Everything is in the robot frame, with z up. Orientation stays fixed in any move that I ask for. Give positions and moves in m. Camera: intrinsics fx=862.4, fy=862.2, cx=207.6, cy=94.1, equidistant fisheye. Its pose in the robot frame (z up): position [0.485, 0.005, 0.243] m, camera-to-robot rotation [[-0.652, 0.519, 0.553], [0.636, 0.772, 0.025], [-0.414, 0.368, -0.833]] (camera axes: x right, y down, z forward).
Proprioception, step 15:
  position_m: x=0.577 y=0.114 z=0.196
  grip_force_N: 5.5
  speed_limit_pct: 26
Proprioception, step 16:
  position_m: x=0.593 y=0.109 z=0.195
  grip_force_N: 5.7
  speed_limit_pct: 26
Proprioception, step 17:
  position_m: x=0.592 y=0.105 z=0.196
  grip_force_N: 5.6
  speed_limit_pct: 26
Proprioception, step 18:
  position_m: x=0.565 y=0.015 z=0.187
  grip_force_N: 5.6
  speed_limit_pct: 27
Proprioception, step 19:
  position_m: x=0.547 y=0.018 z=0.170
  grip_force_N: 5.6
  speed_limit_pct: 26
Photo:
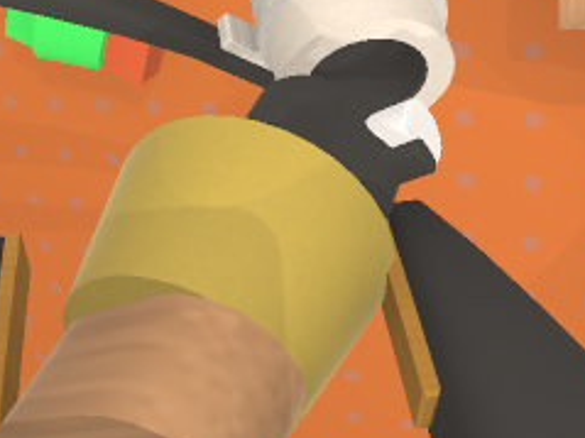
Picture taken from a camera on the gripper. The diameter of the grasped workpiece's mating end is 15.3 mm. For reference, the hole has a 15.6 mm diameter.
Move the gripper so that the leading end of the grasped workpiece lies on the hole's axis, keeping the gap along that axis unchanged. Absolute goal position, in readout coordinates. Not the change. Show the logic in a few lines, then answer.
Now at x=0.547 y=0.018 z=0.170
Move by x=-0.007 y=0.003 z=-0.002
x: 0.547 - 0.007 = 0.540
y: 0.018 + 0.003 = 0.021
z: 0.170 - 0.002 = 0.168
=> x=0.540 y=0.021 z=0.168
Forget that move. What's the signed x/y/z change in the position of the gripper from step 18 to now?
x=-0.018 y=0.003 z=-0.017
